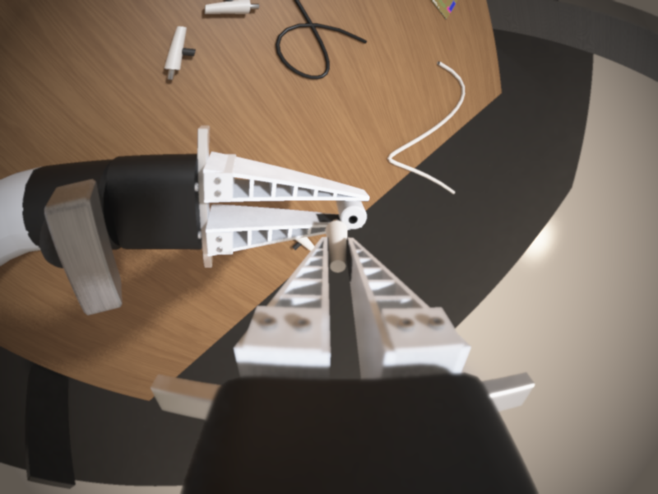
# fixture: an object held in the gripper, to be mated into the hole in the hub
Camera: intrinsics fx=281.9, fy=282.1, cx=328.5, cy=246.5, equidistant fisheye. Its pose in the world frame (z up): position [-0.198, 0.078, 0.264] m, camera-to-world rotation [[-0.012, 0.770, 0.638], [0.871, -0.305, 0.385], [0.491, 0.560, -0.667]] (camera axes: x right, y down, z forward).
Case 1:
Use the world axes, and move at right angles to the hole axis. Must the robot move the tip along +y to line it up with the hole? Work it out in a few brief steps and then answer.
Move right ≈ 11.7 mm, along [-0.26, 0.89, 0.38]
Move farther from the camera ≈ 2.3 mm, along [0.96, 0.21, 0.18]
y: 11.7 × 0.89 + 2.3 × 0.21 = 10.9 mm
Final answer: Yes
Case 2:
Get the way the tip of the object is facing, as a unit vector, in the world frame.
[0.08, 0.49, -0.87]
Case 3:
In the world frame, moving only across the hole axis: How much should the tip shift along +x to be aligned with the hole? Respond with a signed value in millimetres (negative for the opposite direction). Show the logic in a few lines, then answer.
Move right ≈ 11.7 mm, along [-0.26, 0.89, 0.38]
Move farther from the camera ≈ 2.3 mm, along [0.96, 0.21, 0.18]
x: 11.7 × -0.26 + 2.3 × 0.96 = -0.8 mm
Final answer: -0.8
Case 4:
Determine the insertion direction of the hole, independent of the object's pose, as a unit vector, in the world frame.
[0.08, 0.41, -0.91]
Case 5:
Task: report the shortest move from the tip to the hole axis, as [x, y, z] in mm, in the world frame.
[-0.9, 10.8, 4.8]
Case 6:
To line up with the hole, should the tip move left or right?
Right
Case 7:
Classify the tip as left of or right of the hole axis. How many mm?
Left, 11.7 mm
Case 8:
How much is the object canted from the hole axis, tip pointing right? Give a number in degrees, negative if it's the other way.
5
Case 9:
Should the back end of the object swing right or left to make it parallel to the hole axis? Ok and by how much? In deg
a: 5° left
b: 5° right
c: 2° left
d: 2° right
b
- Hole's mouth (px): (353, 219)
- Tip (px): (336, 223)
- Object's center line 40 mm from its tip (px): (337, 260)
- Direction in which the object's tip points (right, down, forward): [0.00, -0.58, 0.82]
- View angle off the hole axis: 31°
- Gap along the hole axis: 2.3 mm
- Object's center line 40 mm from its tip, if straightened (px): (344, 259)
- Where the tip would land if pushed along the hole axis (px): (335, 221)
